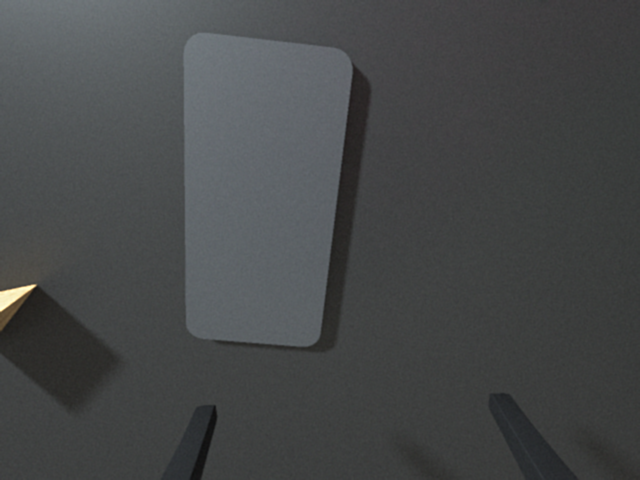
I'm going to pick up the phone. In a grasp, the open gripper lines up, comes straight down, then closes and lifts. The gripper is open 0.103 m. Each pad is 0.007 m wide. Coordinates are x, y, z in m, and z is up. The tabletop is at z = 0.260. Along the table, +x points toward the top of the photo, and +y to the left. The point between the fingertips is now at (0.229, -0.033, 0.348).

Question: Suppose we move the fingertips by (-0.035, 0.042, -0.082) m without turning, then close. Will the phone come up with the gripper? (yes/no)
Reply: no

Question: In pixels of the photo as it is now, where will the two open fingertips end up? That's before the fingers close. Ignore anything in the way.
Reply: (180, 356) and (355, 348)

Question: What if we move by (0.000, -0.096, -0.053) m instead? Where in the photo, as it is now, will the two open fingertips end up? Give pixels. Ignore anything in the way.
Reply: (432, 331) and (638, 322)

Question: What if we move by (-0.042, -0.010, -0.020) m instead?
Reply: (254, 451) and (479, 441)

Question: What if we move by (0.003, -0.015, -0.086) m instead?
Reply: (275, 295) and (457, 288)

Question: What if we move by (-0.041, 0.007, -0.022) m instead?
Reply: (218, 447) and (441, 438)

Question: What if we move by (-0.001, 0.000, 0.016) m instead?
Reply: (206, 447) and (506, 435)

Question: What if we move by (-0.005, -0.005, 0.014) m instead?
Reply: (223, 452) and (516, 440)

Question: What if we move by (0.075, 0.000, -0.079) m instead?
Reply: (238, 172) and (447, 163)
